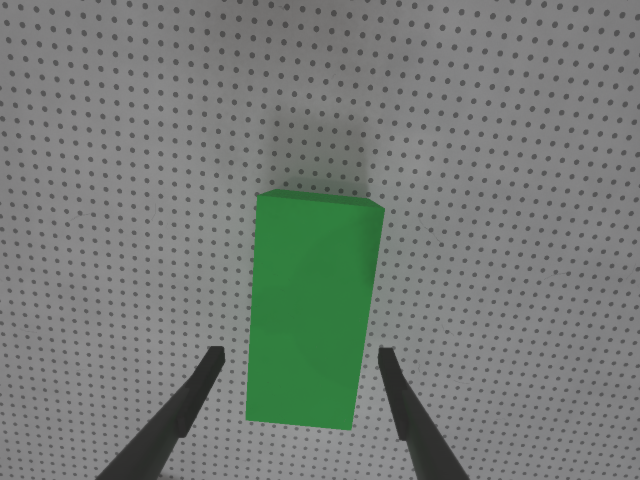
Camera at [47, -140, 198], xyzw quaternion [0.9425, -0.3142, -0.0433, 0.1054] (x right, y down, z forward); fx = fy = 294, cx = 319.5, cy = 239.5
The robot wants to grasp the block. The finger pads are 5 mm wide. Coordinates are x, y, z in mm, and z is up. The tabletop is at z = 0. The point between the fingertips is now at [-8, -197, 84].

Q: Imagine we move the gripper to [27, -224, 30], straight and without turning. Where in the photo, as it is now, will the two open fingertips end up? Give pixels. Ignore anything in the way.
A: [325, 302] and [434, 303]

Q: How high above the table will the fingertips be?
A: 30 mm

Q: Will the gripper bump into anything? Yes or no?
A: Yes

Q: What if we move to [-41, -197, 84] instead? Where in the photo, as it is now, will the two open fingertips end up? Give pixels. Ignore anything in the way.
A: [169, 392] and [316, 394]

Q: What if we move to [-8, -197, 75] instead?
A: [231, 342] and [374, 343]
